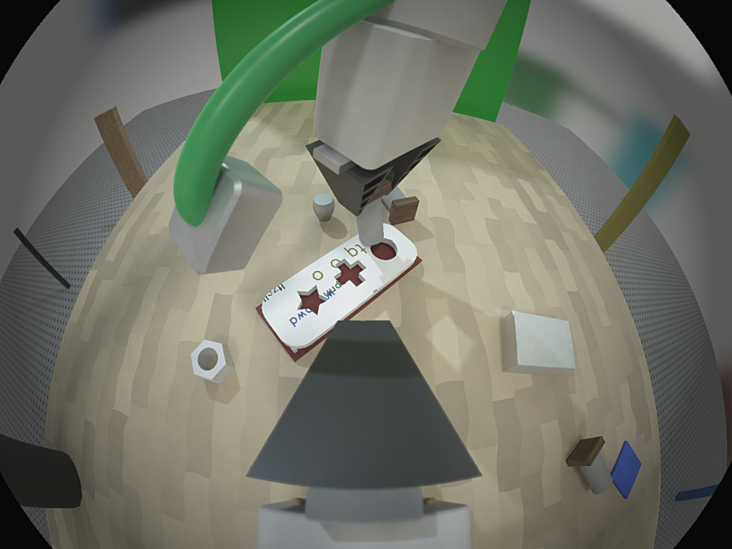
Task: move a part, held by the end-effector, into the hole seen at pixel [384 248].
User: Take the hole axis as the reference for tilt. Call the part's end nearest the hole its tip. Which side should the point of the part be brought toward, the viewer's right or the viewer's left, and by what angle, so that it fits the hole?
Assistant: The viewer's left, 15°
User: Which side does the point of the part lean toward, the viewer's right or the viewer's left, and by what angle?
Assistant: The viewer's right, 15°
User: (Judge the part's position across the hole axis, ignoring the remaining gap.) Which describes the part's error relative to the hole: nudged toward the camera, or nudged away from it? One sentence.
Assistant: It's nudged away from the camera.
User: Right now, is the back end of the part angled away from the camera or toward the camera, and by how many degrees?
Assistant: Away from the camera, 7 degrees
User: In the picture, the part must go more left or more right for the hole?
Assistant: More right
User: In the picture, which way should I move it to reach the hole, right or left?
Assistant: right
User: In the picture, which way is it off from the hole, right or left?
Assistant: left
